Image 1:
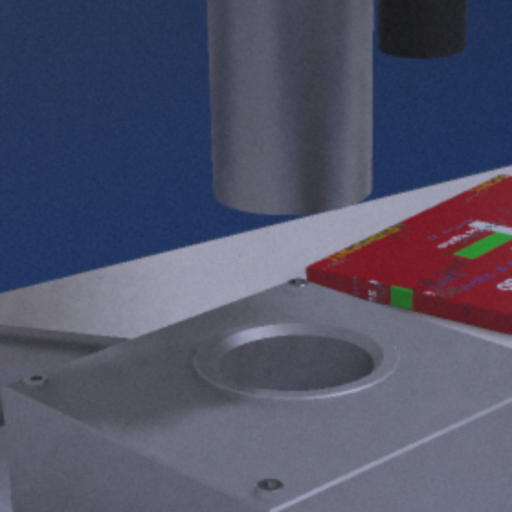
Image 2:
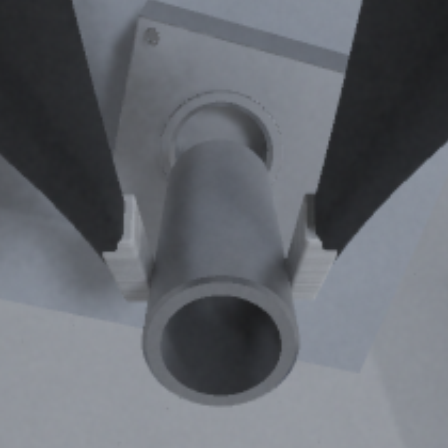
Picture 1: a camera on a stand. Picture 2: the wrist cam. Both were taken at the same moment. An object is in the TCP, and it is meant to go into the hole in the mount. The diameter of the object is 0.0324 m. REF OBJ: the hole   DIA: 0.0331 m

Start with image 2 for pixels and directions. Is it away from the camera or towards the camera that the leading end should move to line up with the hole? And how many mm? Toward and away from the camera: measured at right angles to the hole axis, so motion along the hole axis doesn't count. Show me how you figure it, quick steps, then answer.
Image 2: leading end at (219, 190), hole at (221, 154)
Image 1: leading end at (292, 190), hole at (296, 355)
Let g be the gap along the axis, d the offset away from image 2's camera, and s the offset to the right in image 2
s ≈ -0.8 mm
In image 2 it looks 10.9 mm out along the axis: 0.32 g + 0.95 d = 10.9
In image 1 it looks 34.0 mm out along the axis: 0.92 g - 0.34 d - 0.2 s = 34.0
Solving: g = 36.5 mm, d = -0.8 mm
=> Away, 0.8 mm
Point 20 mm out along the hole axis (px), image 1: (294, 267)
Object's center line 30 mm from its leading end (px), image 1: (290, 44)
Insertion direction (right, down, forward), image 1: [0.06, 0.90, 0.43]
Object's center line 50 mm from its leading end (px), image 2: (220, 265)
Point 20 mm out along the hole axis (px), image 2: (221, 174)
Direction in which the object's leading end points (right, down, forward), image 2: [-0.02, -0.53, 0.85]
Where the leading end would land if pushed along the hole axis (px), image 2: (219, 152)
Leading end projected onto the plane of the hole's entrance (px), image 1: (294, 353)
